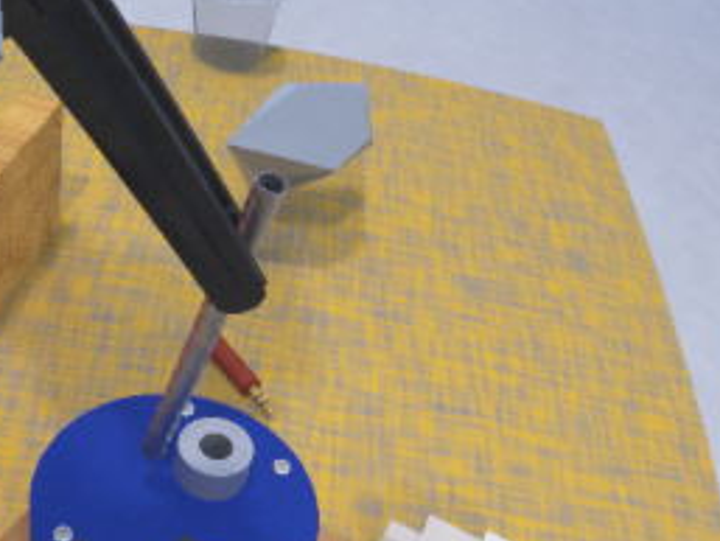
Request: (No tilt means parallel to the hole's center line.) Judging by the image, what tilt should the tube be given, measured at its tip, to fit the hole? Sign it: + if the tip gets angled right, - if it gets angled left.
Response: 10°
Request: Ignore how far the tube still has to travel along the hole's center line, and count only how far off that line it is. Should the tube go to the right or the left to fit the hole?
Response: It should go to the right.
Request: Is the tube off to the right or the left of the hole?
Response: It's off to the left.
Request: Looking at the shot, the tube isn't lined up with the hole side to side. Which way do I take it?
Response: Right
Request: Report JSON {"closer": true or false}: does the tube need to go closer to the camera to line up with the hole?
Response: {"closer": false}
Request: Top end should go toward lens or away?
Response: away
